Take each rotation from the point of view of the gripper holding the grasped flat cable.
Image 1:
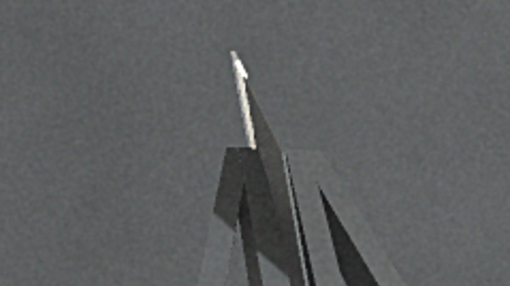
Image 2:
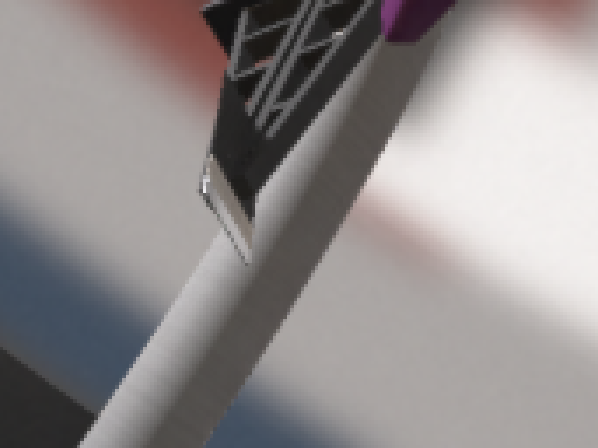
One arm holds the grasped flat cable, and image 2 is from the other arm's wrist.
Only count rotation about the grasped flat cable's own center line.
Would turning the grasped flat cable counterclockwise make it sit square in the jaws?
No
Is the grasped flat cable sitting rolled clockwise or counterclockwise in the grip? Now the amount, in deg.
15° counterclockwise
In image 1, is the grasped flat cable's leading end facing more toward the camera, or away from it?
Away
